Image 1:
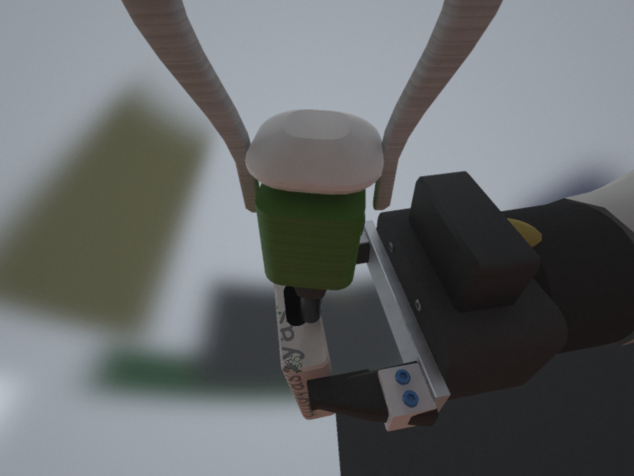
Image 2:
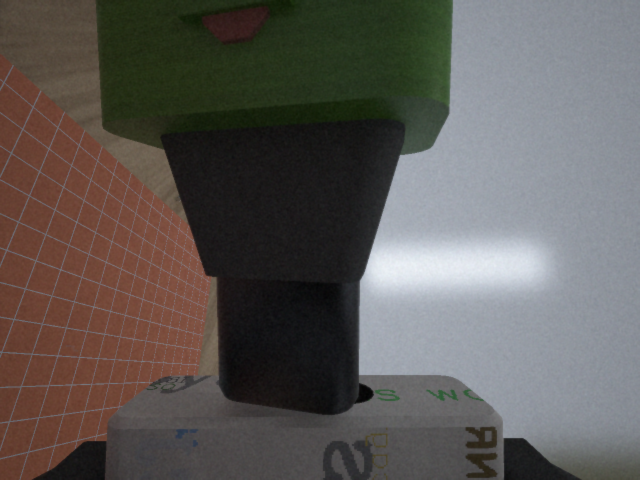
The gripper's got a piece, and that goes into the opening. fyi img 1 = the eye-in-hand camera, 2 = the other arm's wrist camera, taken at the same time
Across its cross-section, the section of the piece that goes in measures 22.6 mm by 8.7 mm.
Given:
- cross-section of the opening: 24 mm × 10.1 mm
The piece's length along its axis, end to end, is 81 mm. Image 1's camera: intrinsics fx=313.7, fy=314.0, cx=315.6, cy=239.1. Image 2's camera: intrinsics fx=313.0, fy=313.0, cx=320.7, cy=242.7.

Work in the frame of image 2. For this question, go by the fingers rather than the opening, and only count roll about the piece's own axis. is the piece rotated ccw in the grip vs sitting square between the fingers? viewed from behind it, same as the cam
no

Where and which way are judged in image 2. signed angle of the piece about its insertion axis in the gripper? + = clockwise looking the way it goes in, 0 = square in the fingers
+6°

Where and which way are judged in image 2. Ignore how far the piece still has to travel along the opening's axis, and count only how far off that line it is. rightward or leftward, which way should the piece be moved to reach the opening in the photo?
rightward

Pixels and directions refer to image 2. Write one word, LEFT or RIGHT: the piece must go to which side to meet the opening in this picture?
RIGHT

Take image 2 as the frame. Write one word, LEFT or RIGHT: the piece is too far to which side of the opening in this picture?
LEFT

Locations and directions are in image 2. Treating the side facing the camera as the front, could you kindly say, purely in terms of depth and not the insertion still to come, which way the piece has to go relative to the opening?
Toward the back

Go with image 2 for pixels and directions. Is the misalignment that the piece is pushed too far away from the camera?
No

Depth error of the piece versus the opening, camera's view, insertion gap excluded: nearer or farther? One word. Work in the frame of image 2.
nearer

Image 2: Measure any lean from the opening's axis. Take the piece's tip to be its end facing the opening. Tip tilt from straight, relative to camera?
8° away from the camera.

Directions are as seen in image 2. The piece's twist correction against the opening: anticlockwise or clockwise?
The twist correction is anticlockwise.

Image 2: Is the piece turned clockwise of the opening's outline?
Yes.
